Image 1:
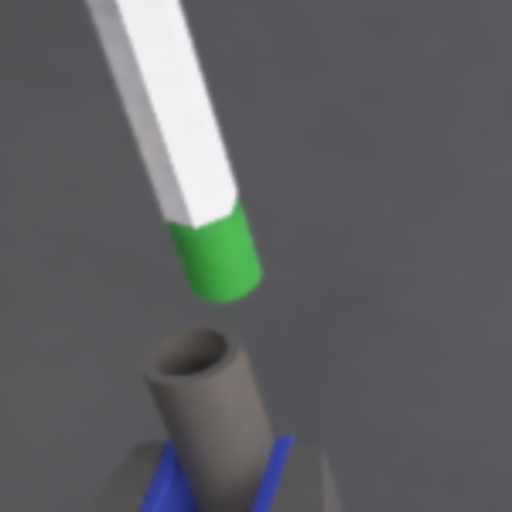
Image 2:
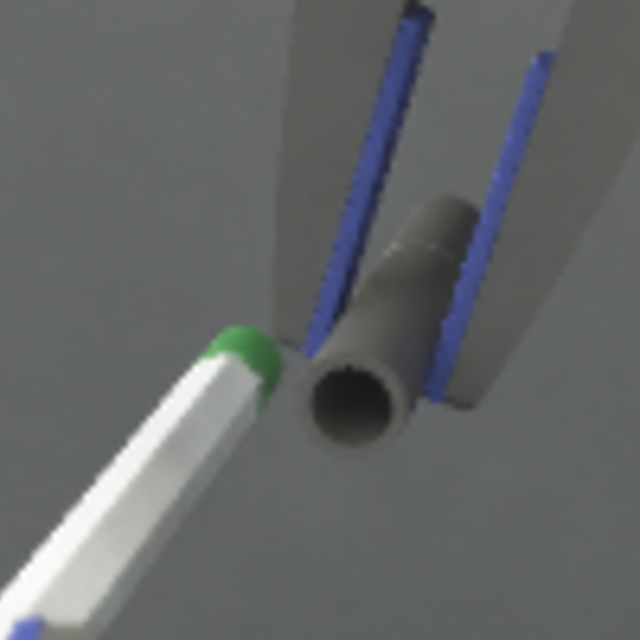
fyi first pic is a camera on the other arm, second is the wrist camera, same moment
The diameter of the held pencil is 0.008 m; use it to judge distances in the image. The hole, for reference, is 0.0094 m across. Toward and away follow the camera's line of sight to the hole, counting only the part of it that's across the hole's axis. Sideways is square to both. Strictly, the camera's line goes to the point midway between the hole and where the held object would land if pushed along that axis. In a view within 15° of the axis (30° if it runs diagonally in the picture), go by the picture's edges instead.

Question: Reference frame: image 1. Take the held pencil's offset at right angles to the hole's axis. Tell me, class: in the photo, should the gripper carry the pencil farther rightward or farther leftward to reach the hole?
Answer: It should carry it farther leftward.
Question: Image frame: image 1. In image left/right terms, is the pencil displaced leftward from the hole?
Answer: No
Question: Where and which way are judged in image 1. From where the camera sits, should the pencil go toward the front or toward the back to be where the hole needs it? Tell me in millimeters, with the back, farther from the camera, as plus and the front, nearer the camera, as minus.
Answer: +10.5 mm
